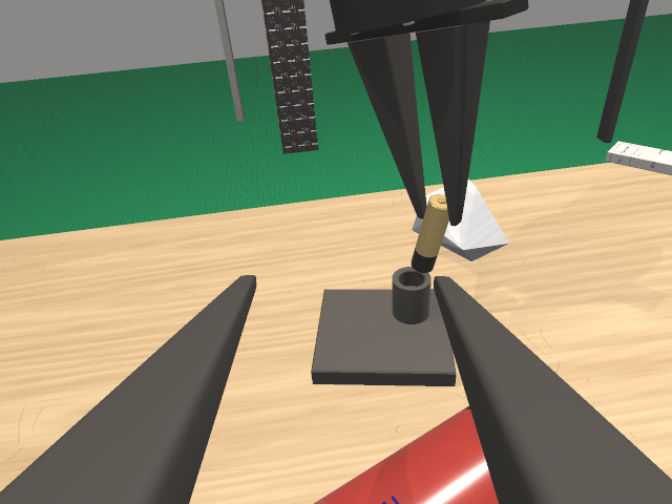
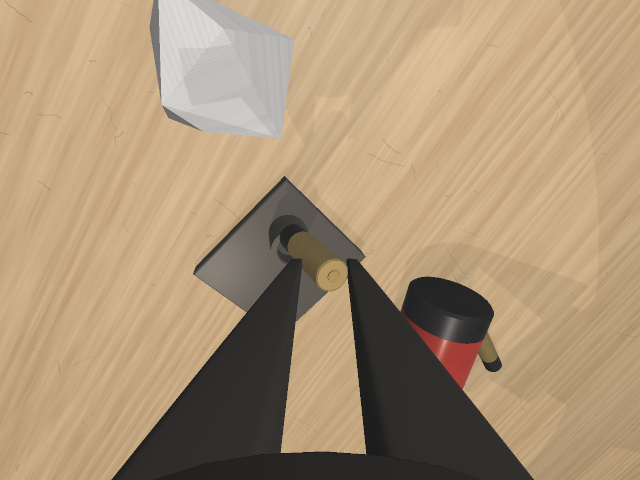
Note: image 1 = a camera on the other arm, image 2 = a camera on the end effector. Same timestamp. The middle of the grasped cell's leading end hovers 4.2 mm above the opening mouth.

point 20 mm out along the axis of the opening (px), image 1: (412, 251)
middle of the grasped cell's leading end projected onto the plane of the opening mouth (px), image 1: (421, 270)
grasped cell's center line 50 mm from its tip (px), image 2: (332, 275)
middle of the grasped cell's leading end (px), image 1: (421, 265)
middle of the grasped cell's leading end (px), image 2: (292, 236)
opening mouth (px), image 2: (292, 251)
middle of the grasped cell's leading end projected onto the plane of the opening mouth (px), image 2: (291, 233)
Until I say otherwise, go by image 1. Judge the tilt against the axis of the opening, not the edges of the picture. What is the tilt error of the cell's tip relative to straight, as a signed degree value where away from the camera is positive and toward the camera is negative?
+7°
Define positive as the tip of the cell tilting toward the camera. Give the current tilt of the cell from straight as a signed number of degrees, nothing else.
-7
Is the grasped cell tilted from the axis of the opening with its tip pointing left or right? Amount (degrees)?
left, 11 deg
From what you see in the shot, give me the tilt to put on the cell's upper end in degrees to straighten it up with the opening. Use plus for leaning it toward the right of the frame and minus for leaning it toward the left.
-11°
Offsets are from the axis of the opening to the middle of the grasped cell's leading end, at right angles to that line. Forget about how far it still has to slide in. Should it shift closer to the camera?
Yes
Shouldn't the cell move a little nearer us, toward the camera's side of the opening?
Yes
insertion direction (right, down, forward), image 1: [0.07, 0.82, 0.56]
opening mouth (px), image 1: (411, 278)
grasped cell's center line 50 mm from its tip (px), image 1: (441, 201)
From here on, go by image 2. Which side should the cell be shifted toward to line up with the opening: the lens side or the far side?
the far side
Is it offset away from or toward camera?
Toward
